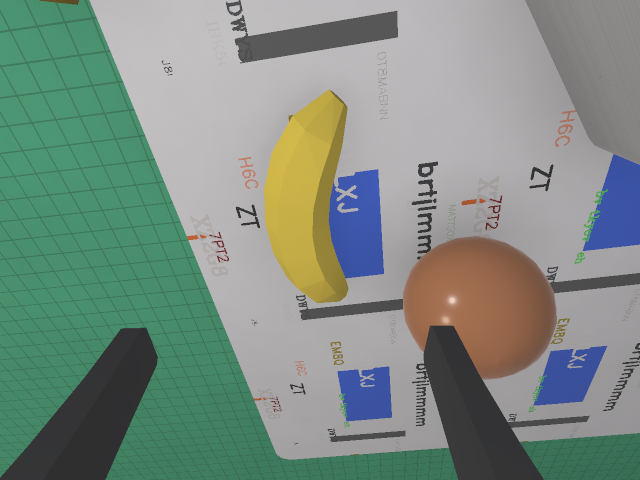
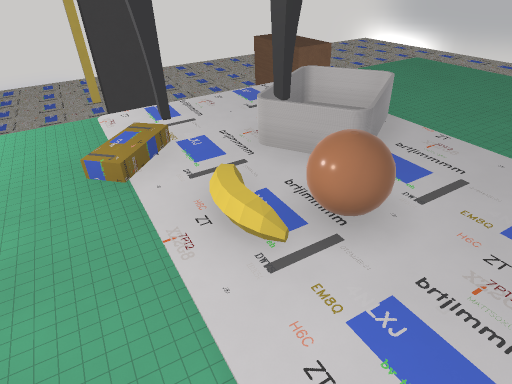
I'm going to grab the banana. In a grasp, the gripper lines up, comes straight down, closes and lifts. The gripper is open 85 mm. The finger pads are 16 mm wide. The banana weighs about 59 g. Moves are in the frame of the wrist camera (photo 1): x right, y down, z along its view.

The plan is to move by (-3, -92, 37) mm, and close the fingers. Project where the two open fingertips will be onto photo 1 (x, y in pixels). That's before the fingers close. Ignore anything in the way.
(187, 95) and (390, 93)

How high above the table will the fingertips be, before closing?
13 mm

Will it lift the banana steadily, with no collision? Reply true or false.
false

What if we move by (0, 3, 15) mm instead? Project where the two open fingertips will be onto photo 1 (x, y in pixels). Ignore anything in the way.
(174, 338) and (414, 336)

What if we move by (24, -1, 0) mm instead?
(230, 340) and (505, 337)

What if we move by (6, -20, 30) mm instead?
(203, 270) and (417, 268)

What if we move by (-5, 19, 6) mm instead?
(145, 394) and (404, 392)

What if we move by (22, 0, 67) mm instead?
(260, 302) and (428, 301)

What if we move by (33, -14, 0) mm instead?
(258, 296) and (532, 294)

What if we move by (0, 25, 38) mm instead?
(196, 374) and (398, 373)
